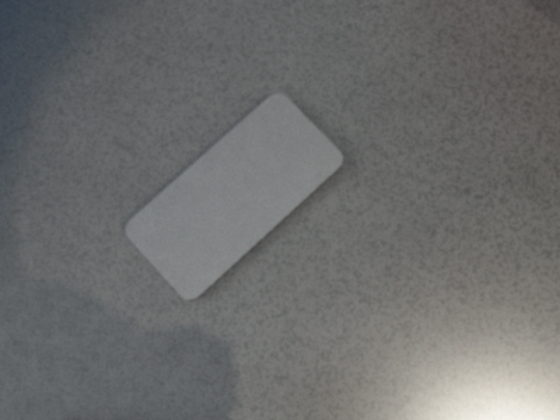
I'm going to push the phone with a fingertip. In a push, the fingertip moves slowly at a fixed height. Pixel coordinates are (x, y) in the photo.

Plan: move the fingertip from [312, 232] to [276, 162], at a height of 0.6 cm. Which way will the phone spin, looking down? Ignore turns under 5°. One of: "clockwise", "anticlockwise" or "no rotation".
anticlockwise
